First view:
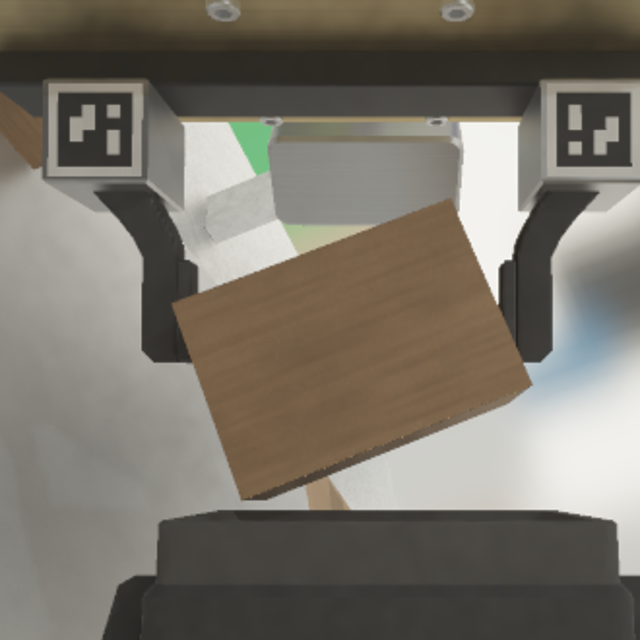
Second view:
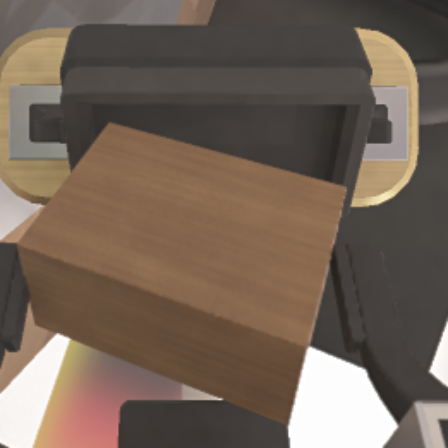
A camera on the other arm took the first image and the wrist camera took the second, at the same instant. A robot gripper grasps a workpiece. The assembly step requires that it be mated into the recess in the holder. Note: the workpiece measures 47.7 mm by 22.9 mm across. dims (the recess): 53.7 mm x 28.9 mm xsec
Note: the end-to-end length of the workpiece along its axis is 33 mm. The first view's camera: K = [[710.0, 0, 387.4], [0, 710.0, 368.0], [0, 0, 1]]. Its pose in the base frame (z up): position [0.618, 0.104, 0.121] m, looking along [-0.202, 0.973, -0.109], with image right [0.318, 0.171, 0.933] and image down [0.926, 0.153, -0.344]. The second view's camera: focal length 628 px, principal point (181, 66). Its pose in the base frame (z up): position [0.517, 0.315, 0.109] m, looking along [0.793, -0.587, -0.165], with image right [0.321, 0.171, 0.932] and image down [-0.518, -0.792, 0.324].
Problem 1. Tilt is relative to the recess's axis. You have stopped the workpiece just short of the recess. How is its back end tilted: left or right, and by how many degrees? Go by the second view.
Left, 21°
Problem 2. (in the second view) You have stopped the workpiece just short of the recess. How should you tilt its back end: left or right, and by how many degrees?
Right, 21°
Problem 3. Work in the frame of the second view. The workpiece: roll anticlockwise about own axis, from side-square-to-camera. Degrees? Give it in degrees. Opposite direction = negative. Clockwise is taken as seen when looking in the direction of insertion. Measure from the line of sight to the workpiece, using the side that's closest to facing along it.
15
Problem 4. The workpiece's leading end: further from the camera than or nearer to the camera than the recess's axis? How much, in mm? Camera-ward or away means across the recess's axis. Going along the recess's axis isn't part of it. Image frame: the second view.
nearer, 1.8 mm
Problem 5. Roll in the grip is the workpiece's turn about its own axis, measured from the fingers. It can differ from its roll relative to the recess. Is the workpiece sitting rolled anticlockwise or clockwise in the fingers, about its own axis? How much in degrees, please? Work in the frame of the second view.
0°
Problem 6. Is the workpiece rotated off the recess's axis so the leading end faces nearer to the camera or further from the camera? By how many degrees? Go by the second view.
further, 3°
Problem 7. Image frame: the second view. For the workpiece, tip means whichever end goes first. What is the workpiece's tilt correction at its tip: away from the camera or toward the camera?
The tip needs 3° toward the camera.
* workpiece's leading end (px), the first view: (389, 447)
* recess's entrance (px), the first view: (387, 514)
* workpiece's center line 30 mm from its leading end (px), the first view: (326, 287)
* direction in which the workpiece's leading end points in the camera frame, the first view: [0.37, 0.91, -0.16]
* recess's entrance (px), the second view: (215, 161)
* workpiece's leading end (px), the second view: (218, 194)
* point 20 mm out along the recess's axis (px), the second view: (219, 236)
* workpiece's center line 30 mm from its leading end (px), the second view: (159, 319)
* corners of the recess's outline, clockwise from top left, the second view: (85, 111), (349, 111), (329, 206), (96, 206)
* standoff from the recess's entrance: 11.0 mm
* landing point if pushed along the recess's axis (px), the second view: (216, 155)
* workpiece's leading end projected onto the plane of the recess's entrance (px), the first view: (389, 514)
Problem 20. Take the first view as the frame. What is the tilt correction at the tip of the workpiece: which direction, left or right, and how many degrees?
Left, 22°
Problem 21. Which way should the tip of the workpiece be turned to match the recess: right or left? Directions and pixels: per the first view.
Left
